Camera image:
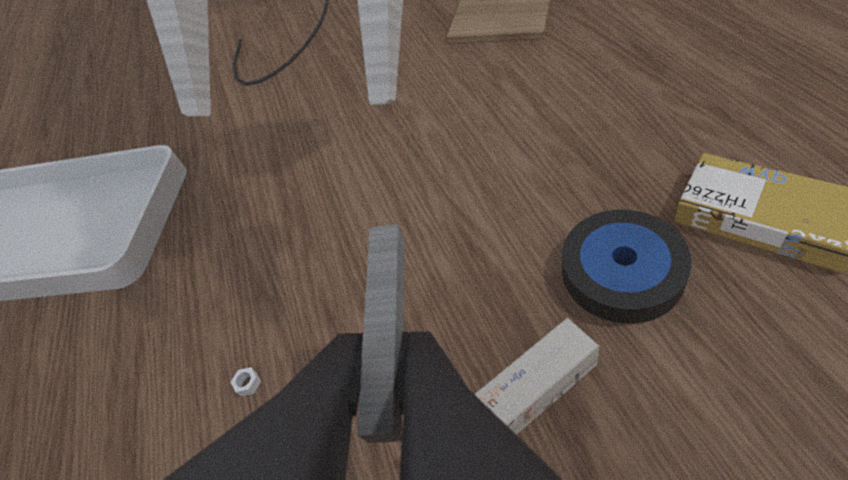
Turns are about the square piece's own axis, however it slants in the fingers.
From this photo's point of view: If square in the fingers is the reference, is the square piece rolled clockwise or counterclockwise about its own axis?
counterclockwise

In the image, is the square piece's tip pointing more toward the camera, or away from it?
away
